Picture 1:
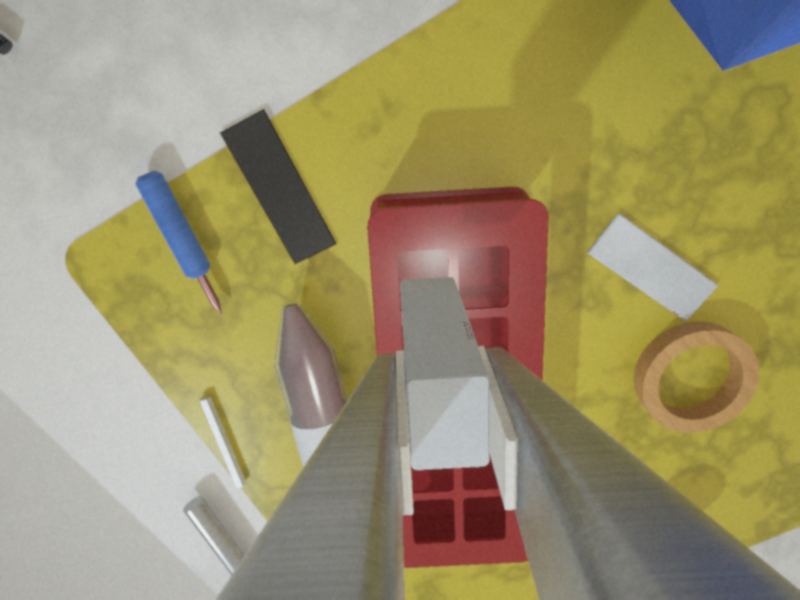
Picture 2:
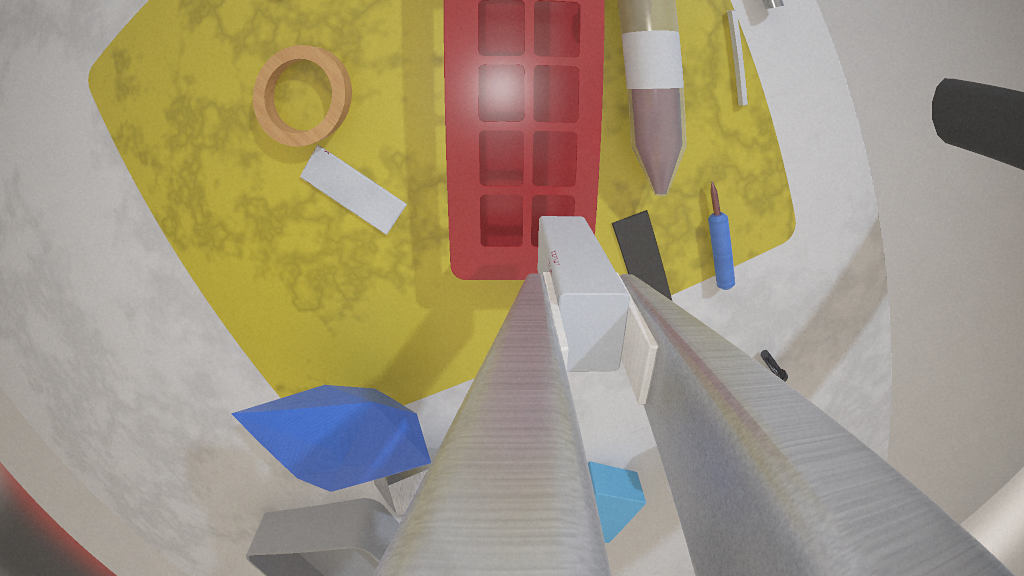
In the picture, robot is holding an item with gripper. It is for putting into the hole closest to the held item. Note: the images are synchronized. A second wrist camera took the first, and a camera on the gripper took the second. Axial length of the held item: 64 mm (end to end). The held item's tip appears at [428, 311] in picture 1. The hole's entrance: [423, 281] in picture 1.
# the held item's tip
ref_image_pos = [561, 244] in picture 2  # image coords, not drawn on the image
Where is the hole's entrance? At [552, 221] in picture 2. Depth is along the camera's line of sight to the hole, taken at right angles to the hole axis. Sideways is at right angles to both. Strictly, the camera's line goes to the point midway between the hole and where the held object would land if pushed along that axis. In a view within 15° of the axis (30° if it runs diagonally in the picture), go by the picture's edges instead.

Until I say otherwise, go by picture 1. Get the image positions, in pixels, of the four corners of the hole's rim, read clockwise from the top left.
[396, 251], [447, 248], [449, 310], [400, 313]
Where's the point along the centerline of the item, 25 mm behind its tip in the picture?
[434, 344]
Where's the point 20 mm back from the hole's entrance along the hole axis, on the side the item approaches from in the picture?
[426, 300]
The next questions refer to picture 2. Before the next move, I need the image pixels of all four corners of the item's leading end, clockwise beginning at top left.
[539, 215], [585, 216], [581, 272], [537, 272]
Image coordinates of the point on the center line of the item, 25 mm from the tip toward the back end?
[570, 271]
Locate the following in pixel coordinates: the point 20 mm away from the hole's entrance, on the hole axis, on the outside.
[558, 236]
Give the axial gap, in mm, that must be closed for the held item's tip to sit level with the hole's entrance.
29.6 mm
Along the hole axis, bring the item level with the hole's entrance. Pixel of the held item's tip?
[552, 221]
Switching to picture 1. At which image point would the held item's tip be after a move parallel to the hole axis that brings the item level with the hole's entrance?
[423, 281]
